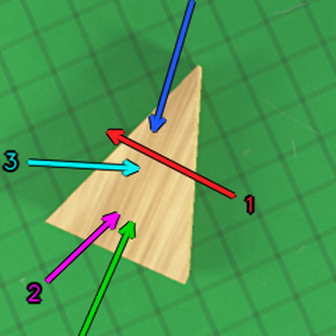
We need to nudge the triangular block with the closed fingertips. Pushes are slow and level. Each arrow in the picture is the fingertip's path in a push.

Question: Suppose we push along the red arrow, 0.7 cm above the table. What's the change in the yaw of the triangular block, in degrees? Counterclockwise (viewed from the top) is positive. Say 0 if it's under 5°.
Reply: 44
